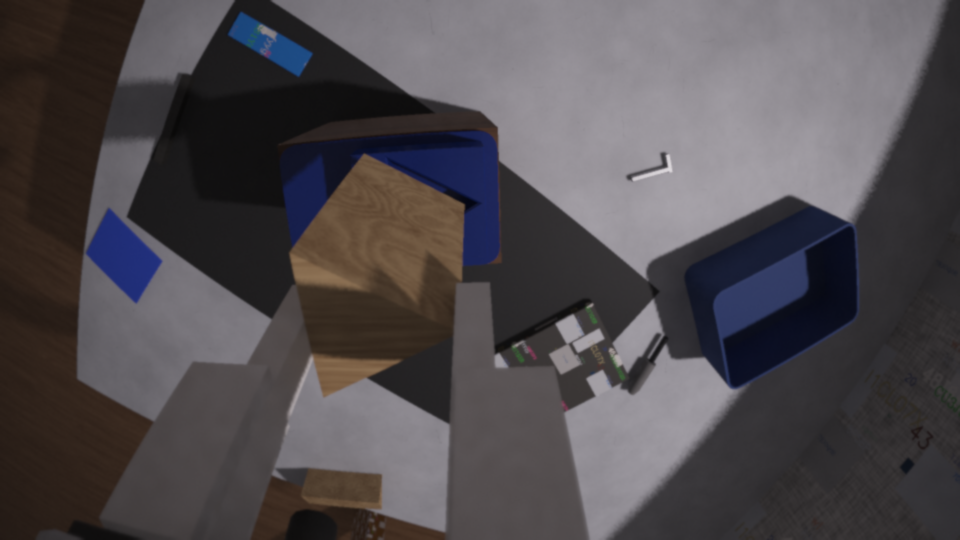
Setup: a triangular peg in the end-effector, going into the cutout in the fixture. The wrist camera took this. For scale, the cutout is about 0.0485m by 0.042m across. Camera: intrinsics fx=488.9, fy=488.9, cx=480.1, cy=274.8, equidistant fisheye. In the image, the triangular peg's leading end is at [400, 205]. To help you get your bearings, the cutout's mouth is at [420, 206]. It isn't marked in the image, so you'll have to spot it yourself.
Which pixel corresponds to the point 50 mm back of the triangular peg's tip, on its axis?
[378, 266]
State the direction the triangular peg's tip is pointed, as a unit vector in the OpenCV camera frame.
[-0.02, -0.48, 0.88]
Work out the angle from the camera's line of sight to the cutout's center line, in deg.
15.2 deg
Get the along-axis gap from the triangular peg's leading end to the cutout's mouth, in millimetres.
46.6 mm
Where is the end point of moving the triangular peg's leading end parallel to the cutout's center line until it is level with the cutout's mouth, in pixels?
[408, 180]
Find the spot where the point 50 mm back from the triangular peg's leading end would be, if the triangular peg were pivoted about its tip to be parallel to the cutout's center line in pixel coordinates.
[385, 250]
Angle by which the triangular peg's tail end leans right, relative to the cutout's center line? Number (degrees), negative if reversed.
-3.0
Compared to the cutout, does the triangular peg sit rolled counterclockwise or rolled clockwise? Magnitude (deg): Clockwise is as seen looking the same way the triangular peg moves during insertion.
clockwise, 1.5 deg
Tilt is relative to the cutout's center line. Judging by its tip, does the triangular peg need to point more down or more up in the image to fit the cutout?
down
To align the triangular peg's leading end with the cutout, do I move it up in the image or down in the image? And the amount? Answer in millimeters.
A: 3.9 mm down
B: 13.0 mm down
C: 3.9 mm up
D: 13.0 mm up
B
